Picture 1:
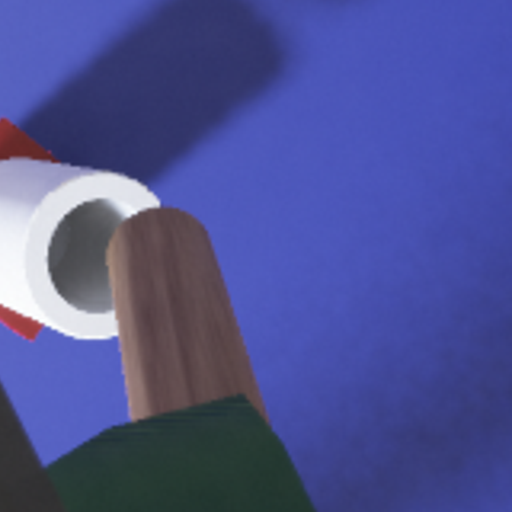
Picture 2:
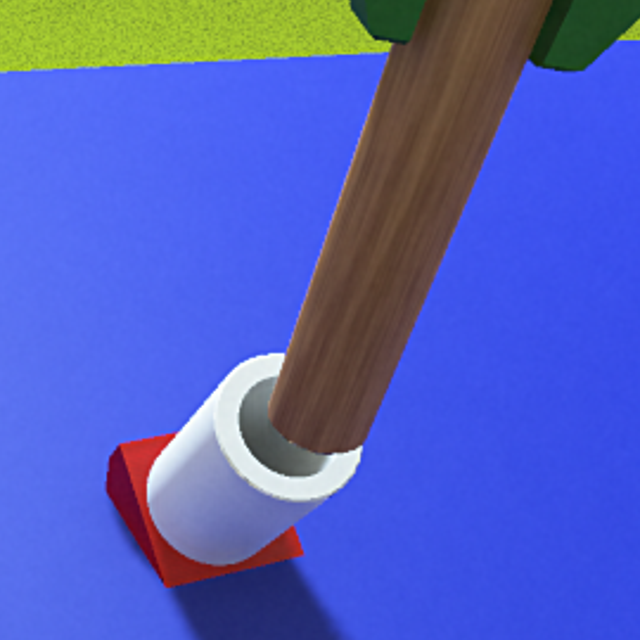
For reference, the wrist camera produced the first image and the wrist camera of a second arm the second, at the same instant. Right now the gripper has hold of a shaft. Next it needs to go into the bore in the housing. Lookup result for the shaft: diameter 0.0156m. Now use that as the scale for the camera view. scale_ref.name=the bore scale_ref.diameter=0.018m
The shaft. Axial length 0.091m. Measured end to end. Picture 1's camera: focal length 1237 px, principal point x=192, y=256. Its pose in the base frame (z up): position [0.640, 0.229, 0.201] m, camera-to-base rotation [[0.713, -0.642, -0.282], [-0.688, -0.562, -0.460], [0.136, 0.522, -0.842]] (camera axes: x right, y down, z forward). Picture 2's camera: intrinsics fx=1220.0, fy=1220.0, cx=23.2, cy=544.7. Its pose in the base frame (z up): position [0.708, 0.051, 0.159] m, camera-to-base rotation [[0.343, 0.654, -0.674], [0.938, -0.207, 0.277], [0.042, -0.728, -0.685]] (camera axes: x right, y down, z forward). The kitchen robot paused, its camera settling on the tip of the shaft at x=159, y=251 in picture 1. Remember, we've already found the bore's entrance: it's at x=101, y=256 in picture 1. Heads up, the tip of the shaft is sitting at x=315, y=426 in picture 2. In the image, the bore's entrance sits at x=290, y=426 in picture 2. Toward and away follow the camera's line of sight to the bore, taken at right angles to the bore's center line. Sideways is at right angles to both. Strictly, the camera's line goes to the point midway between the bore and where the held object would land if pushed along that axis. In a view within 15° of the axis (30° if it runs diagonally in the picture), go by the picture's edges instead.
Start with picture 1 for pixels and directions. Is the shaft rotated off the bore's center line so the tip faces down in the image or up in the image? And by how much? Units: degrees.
Up, 24°
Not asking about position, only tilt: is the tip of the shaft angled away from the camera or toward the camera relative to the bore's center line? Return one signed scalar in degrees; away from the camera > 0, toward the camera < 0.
14
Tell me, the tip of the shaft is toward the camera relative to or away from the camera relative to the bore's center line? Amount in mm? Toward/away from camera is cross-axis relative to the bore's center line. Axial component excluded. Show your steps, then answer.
Picture 1: tip at x=159, y=251, bore at x=101, y=256
Picture 2: tip at x=315, y=426, bore at x=290, y=426
Let g be the gap along the axis, d the offset away from picture 1's camera, and s the offset downward in picture 1
s ≈ -3.2 mm
In picture 1 it looks 7.9 mm out along the axis: 0.43 g + 0.9 d + 0.02 s = 7.9
In picture 2 it looks 2.6 mm out along the axis: 0.55 g - 0.83 d + 0.11 s = 2.6
Solving: g = 10.9 mm, d = 3.7 mm
So: Away, 3.7 mm
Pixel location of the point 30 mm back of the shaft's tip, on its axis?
x=183, y=355
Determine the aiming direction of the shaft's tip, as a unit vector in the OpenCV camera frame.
[-0.13, -0.44, 0.89]
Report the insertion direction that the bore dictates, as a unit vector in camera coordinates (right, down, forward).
[-0.48, -0.13, 0.87]
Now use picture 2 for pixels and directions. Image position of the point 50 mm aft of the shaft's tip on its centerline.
x=433, y=116
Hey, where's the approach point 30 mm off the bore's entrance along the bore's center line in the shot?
x=378, y=342
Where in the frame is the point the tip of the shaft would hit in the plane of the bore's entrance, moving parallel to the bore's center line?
x=286, y=452
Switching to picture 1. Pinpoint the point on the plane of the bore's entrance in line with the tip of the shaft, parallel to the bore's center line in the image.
x=127, y=242
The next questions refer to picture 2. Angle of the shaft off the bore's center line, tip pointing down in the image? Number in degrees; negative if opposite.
22
